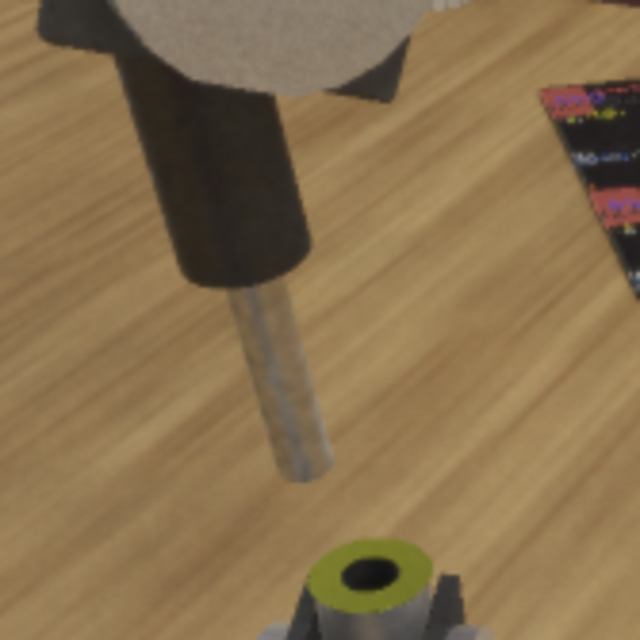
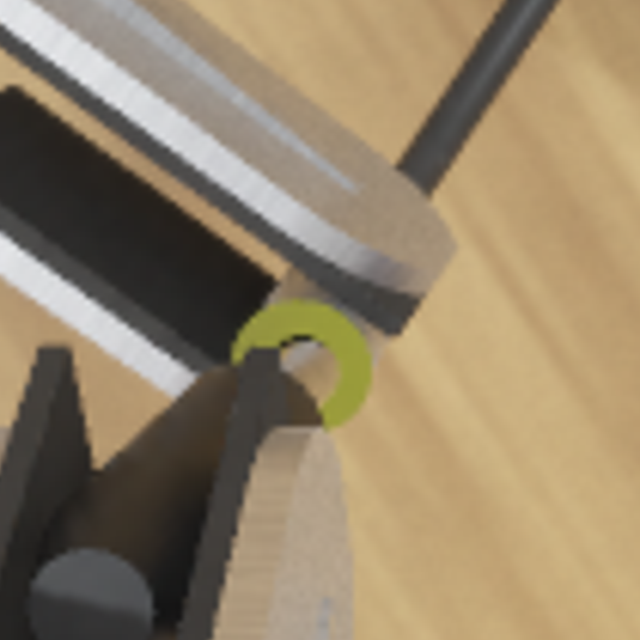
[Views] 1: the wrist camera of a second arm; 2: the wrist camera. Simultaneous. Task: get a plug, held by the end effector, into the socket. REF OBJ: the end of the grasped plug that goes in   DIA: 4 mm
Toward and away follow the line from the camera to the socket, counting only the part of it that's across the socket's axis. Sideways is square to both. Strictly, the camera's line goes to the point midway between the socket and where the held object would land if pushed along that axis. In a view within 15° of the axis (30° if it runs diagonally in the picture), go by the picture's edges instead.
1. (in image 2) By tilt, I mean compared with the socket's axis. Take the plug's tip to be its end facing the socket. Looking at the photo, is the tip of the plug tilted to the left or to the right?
To the right.
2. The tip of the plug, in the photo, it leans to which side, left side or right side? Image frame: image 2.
right
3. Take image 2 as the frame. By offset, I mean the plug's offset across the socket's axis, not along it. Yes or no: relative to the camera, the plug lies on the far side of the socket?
No
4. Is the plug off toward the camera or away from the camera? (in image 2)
toward the camera
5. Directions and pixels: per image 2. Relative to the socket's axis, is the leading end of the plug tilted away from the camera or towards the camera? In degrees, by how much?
4° away
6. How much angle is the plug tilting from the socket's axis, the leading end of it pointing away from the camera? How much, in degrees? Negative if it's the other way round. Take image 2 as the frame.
4
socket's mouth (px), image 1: (370, 574)
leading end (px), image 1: (308, 472)
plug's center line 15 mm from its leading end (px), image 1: (257, 292)
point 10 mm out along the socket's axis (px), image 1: (353, 461)
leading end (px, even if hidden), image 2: (309, 370)
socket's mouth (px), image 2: (302, 367)
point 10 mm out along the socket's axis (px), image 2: (274, 416)
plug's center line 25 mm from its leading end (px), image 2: (221, 466)
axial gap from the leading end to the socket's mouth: 9.0 mm
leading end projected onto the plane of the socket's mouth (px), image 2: (332, 328)
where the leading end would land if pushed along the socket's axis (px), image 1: (325, 573)
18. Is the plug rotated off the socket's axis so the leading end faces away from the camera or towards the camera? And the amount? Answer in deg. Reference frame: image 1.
3° away
